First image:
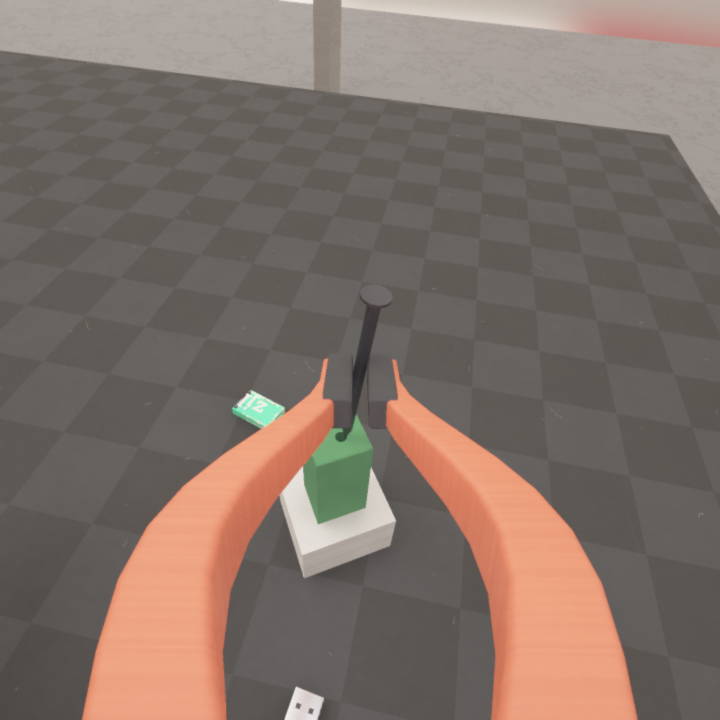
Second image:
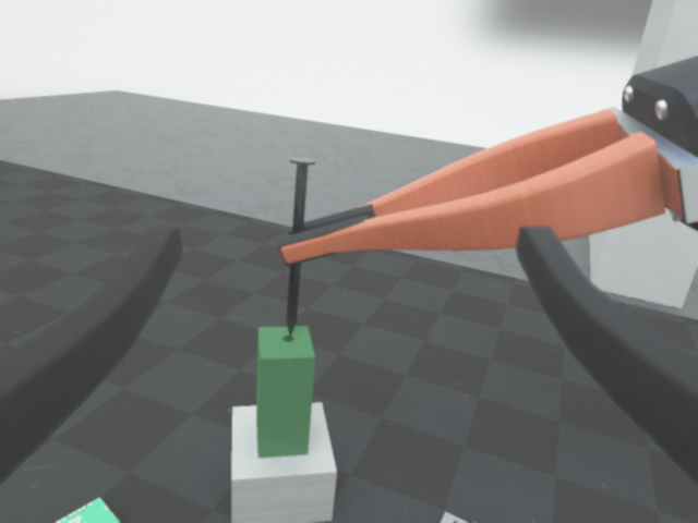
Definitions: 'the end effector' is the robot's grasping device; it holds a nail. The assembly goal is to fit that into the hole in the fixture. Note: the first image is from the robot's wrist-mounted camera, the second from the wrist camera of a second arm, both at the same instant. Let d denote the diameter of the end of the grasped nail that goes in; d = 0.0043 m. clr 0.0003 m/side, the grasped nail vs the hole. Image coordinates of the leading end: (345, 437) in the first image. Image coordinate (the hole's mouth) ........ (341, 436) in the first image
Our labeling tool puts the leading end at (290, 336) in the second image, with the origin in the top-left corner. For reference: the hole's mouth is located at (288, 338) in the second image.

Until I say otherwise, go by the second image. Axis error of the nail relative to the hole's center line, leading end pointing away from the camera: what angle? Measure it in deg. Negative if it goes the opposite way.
-5

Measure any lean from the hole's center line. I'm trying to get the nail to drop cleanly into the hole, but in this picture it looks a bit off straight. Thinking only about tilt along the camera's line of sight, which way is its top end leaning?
Away from the camera

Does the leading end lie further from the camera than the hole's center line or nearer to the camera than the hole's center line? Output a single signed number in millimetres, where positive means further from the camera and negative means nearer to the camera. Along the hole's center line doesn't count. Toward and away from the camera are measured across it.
+1.5

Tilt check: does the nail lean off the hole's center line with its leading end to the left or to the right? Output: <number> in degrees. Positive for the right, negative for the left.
-1
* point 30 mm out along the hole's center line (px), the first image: (343, 387)
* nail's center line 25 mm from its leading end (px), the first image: (354, 397)
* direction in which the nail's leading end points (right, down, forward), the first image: [-0.15, 0.69, 0.71]
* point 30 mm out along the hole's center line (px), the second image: (291, 271)
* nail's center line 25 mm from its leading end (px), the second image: (294, 278)
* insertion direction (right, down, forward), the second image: [-0.09, 0.91, 0.40]
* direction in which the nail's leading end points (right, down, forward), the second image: [-0.10, 0.95, 0.31]
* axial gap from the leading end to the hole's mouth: 0.3 mm
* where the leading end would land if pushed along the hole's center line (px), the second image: (290, 336)
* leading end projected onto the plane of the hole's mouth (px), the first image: (345, 437)
